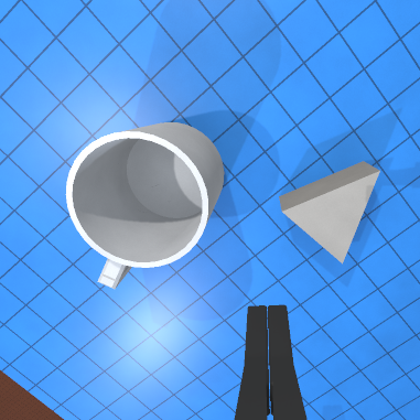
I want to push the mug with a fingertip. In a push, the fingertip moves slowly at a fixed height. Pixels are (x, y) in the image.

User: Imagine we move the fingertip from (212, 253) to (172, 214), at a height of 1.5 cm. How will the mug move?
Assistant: It slides, and turns clockwise by about 15° (seen from above).
